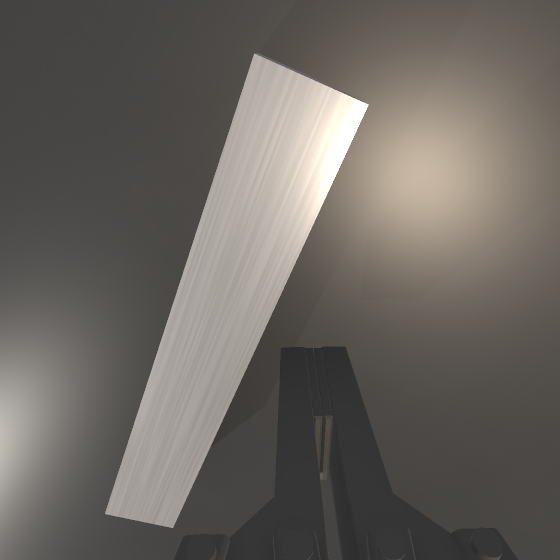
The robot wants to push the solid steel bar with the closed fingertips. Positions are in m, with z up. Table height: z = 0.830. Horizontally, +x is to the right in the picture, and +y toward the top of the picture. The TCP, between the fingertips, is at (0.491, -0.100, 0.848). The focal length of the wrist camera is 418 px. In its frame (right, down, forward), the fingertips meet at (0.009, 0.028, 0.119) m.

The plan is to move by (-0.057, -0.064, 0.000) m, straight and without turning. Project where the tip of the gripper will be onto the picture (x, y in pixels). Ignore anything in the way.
(146, 517)

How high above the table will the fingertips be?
0.018 m

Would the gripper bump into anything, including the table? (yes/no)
yes

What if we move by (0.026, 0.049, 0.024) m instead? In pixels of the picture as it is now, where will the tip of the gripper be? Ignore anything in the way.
(480, 256)

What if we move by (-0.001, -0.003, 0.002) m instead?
(308, 391)
